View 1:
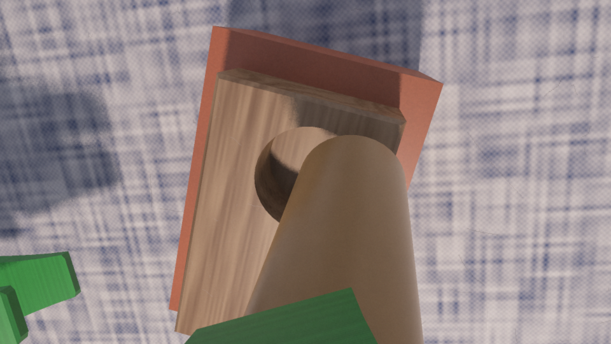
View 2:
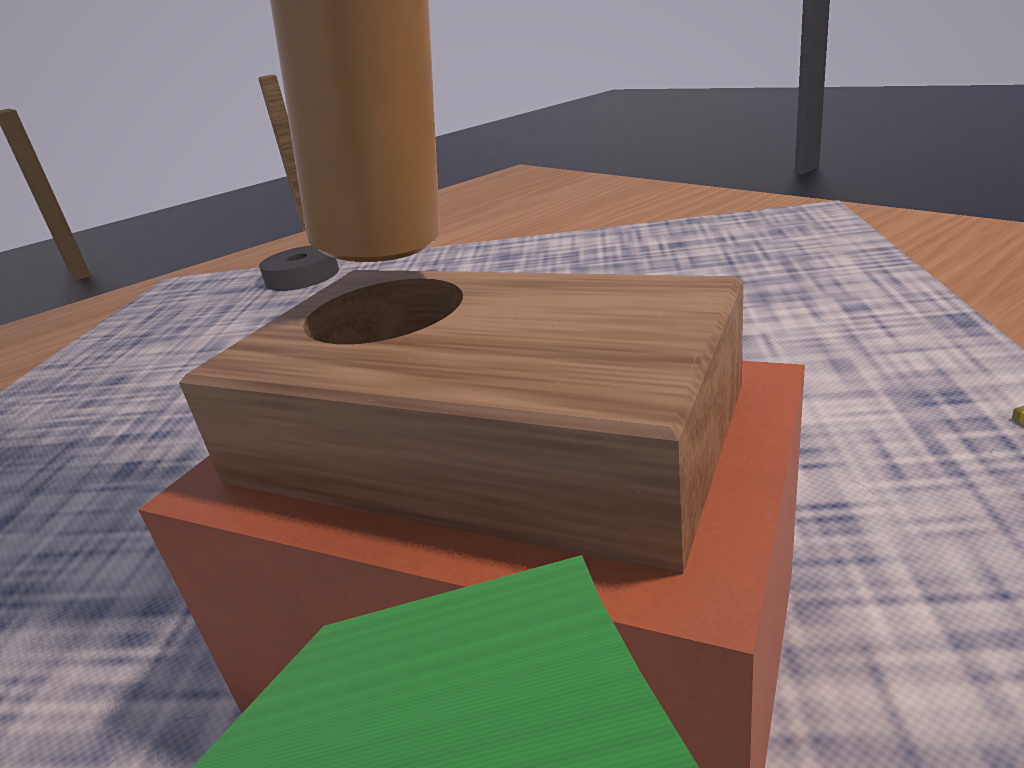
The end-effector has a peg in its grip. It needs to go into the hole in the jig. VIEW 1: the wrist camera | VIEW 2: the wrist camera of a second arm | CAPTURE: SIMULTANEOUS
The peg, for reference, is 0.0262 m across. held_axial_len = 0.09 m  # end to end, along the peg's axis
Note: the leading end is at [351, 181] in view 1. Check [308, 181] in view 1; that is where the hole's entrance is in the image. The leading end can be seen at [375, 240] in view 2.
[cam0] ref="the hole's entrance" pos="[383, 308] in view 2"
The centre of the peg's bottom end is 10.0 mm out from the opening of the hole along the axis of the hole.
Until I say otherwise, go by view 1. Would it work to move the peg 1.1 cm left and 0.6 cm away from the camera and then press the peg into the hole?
No. Swing the peg's tail end 9.5° towards the camera, pivoting on its leading end. Then make that move, and push it straight in.
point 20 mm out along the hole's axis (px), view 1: [298, 208]
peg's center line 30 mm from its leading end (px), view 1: [341, 255]
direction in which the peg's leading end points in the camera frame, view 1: [0.16, -0.44, 0.88]
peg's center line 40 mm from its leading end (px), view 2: [352, 17]
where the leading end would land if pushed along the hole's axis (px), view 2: [386, 286]
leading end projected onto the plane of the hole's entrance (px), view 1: [352, 169]
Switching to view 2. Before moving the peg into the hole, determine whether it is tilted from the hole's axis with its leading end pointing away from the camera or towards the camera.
away
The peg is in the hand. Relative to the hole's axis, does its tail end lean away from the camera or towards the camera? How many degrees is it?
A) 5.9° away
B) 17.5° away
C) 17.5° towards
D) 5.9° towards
D
